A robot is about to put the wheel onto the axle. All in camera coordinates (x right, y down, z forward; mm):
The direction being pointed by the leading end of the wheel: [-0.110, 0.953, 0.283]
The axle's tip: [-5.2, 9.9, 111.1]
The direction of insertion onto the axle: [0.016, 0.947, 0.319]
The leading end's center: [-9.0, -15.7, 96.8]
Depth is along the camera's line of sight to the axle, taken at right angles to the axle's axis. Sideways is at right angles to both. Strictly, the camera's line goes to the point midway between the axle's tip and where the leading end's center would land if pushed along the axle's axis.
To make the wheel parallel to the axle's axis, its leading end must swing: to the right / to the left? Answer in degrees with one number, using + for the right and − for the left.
7

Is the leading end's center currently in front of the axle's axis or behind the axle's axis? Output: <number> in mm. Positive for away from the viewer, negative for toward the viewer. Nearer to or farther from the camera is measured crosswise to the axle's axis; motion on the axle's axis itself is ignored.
-5

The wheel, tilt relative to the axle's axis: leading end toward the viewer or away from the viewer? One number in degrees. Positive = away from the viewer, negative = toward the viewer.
-2

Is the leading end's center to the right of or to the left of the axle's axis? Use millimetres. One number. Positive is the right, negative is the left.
-4
